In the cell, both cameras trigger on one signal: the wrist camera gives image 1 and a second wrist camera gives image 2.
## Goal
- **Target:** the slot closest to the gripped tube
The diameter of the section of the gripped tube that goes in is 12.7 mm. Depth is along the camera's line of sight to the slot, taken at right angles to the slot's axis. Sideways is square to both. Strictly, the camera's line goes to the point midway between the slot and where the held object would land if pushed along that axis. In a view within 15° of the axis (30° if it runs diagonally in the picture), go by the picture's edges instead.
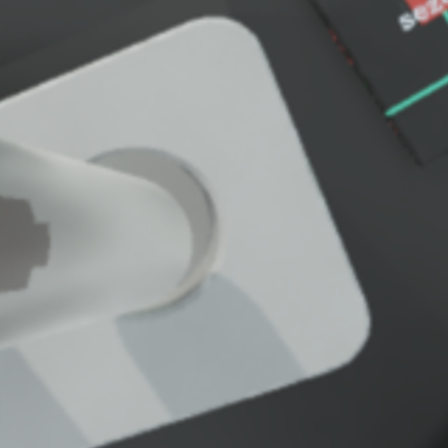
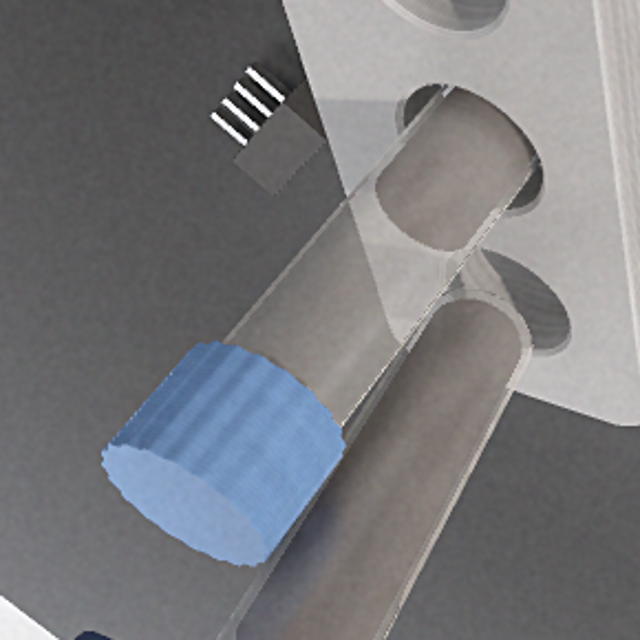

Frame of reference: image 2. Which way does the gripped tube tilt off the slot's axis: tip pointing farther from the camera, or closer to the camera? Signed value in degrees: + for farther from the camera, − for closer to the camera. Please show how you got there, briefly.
If it were straight, the gripped tube would be seen about 59° from end-on
It's seen about 44° from end-on
Its tail end leans 59 - 44 = 15° closer to the camera, so its tip points farther from the camera
Final answer: 15
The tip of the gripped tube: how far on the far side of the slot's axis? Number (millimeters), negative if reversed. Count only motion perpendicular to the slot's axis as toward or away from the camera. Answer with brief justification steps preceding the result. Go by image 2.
Tip at (481, 329), slot at (504, 303)
Gap along the axis ≈ 5.3 mm
Pushed straight in, it lands at (504, 296)
Its miss has a component of 5.8 px closer to the camera
Scale that way ≈ 4.66 px/mm
Offset = 5.8 / 4.66 = 1.2 mm
Final answer: -1.2
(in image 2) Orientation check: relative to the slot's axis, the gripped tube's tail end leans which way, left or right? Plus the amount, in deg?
4 deg right
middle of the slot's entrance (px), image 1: (133, 235)
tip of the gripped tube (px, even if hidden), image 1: (122, 243)
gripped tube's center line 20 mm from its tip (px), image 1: (72, 243)
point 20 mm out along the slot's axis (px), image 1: (150, 260)
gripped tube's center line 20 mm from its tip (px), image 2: (412, 448)
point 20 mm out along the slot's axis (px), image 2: (413, 432)
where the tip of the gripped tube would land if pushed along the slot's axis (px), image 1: (119, 237)
